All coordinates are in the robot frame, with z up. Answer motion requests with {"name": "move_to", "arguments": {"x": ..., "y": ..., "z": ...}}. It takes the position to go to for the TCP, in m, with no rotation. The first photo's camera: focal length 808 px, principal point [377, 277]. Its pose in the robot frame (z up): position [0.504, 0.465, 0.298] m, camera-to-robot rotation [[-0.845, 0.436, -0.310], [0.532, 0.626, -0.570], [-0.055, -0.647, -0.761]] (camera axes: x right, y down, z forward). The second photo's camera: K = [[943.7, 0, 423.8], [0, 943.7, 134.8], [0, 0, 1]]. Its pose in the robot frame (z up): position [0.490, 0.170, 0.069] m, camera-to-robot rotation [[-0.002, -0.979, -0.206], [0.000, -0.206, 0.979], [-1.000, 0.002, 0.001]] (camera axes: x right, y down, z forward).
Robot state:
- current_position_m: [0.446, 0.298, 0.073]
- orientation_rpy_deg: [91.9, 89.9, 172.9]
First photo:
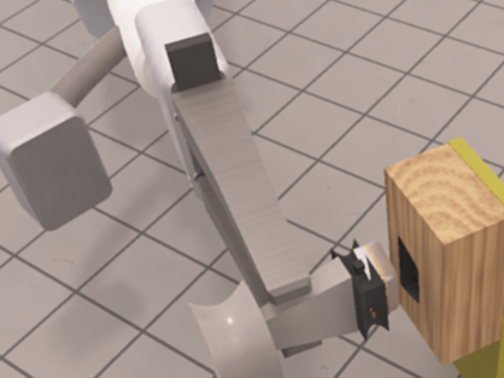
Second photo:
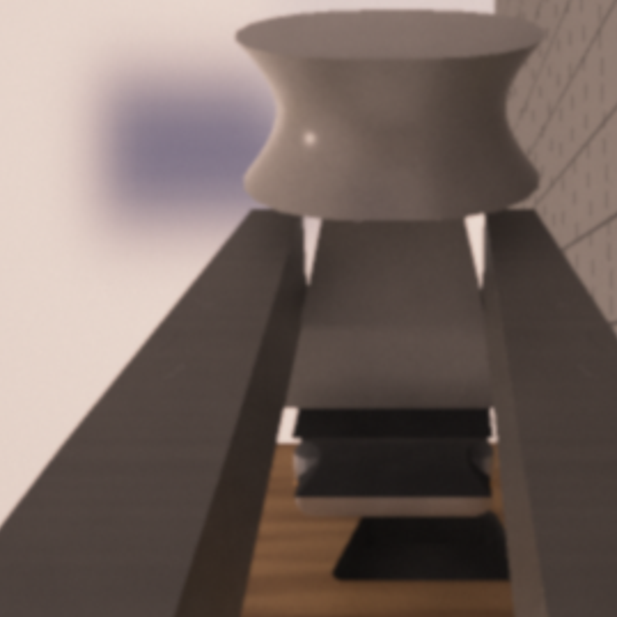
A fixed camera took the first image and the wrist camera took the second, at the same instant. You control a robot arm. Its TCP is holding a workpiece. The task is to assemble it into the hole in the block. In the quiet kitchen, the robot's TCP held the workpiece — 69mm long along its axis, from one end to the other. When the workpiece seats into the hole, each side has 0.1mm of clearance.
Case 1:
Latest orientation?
[91.9, 89.9, 172.9]
